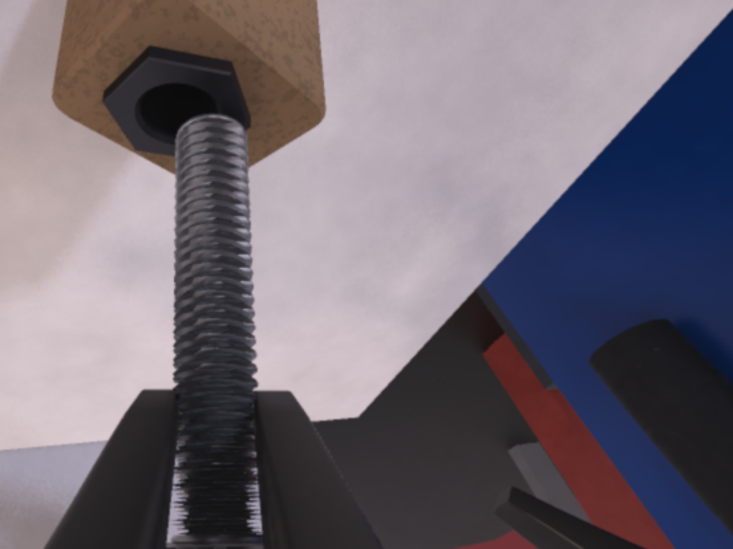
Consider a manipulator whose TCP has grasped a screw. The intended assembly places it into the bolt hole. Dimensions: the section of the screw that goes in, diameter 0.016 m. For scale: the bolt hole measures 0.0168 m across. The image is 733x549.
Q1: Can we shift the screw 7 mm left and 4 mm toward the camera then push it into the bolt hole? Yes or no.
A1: Yes. It's already straight, so go ahead.
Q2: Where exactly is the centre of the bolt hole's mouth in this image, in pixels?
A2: (178, 116)
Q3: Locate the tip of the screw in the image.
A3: (211, 136)
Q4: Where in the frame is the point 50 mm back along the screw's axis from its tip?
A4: (214, 353)
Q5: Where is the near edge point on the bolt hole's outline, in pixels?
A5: (178, 87)
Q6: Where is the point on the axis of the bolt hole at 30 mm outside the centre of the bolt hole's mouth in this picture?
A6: (172, 238)
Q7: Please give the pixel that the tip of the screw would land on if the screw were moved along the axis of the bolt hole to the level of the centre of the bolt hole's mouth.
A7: (211, 129)
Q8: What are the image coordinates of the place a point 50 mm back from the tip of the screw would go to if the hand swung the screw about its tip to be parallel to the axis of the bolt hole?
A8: (207, 353)
